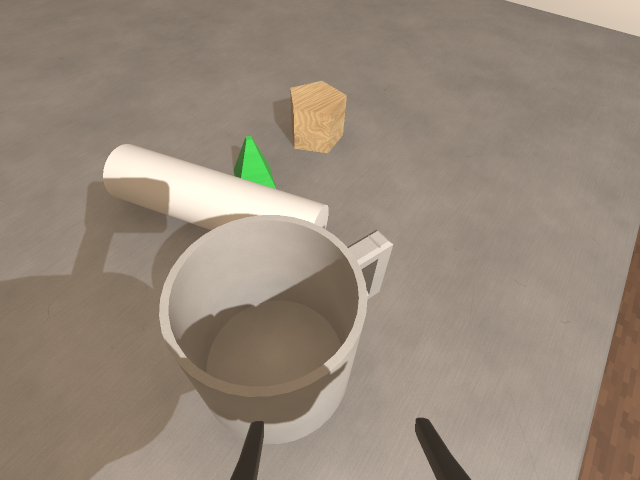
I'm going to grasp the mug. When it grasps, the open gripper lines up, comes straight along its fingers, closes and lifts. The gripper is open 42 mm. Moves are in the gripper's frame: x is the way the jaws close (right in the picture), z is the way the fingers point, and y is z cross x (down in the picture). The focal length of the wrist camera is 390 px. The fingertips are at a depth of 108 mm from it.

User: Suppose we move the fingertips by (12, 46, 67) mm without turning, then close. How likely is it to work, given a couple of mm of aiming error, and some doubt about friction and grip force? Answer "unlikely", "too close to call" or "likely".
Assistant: unlikely
